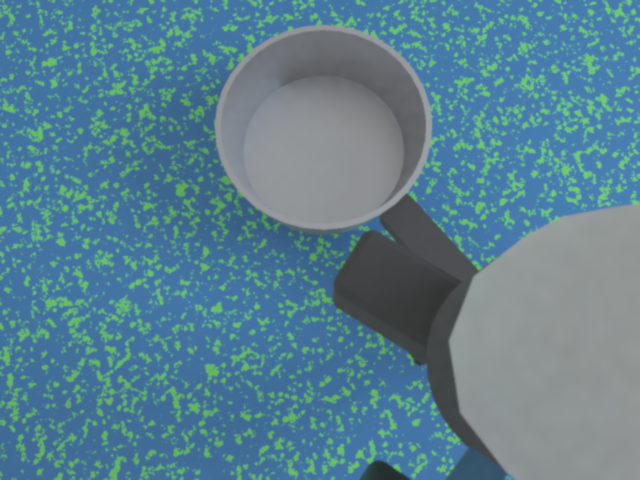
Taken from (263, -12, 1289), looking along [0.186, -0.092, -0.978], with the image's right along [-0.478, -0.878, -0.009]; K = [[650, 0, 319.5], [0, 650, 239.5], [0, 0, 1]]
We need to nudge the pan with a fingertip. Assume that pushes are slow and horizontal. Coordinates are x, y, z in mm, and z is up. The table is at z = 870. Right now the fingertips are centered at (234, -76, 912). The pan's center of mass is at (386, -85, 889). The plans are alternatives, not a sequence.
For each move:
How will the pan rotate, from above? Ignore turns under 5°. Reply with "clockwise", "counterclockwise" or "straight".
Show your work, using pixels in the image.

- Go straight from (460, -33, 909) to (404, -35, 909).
Center of mass: (332, 152)
Path: (205, 80) to (247, 153)
Looking along the push, its line passes 49 mm right of the center of mass.
Pushing on the right turns it counterclockwise.
Answer: counterclockwise

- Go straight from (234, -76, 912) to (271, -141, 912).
Center of mass: (332, 152)
Path: (448, 368) to (511, 258)
Looking along the push, its line passes 128 mm right of the center of mass.
Pushing on the right turns it counterclockwise.
Answer: counterclockwise

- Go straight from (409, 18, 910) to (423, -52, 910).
Center of mass: (332, 152)
Path: (167, 186) to (258, 114)
Looking along the push, its line passes 43 mm left of the center of mass.
Pushing on the left turns it clockwise.
Answer: clockwise

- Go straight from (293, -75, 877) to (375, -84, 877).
Center of mass: (332, 152)
Path: (388, 286) to (339, 172)
Looking along the push, its line passes 1 mm right of the center of mass.
That leaves almost no lever to turn it.
Answer: straight

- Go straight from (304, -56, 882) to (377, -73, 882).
Center of mass: (332, 152)
Path: (354, 285) to (322, 175)
Looking along the push, its line passes 10 mm left of the center of mass.
Pushing on the left turns it clockwise.
Answer: clockwise

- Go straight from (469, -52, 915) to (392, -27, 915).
Center of mass: (332, 152)
Path: (224, 52) to (244, 173)
Looking along the push, its line passes 57 mm right of the center of mass.
Pushing on the right turns it counterclockwise.
Answer: counterclockwise
